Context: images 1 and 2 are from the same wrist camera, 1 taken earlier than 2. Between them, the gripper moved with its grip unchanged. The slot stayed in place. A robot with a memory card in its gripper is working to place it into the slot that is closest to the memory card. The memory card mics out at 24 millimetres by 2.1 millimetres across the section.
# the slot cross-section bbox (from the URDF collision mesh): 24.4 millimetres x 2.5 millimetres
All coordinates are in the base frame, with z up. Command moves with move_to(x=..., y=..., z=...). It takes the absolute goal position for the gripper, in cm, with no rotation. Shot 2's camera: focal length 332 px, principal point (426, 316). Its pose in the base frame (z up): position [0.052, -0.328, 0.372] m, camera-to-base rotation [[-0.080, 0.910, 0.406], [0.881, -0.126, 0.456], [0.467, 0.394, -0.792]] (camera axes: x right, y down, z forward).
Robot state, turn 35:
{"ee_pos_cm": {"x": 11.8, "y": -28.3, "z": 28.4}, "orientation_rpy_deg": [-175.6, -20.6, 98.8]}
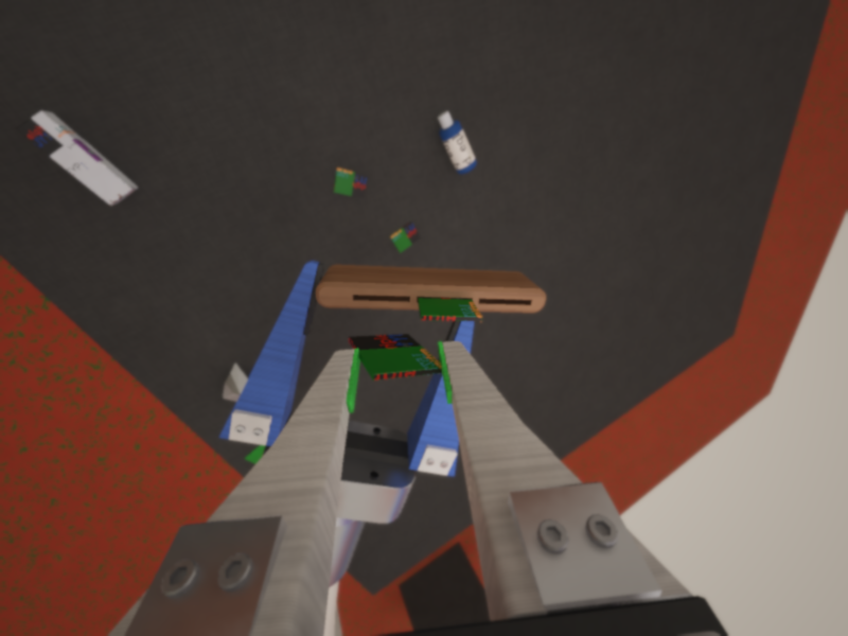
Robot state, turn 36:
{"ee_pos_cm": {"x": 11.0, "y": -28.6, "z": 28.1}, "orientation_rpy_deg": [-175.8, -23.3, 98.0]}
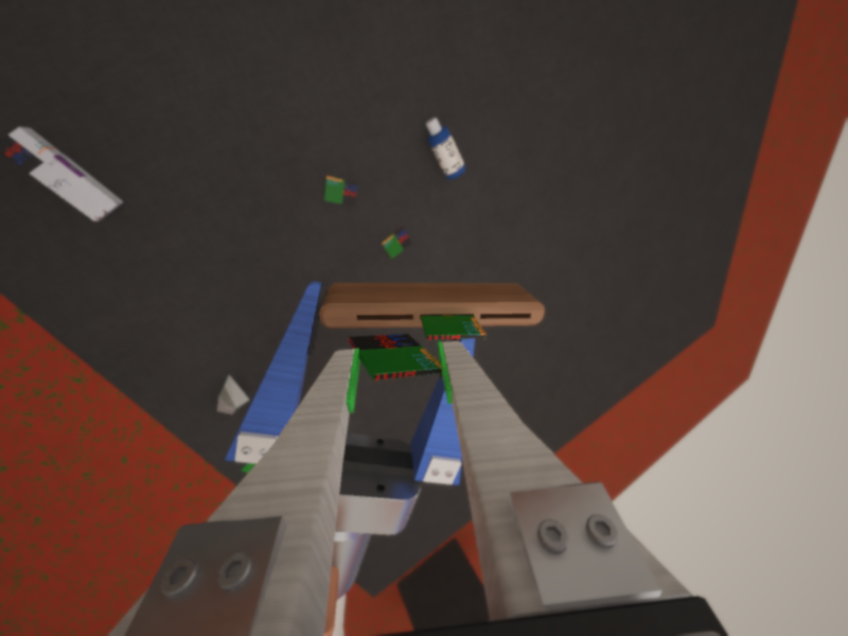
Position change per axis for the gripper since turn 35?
{"x": -0.8, "y": -0.3, "z": -0.3}
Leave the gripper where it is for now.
move_to(x=11.0, y=-28.6, z=28.1)
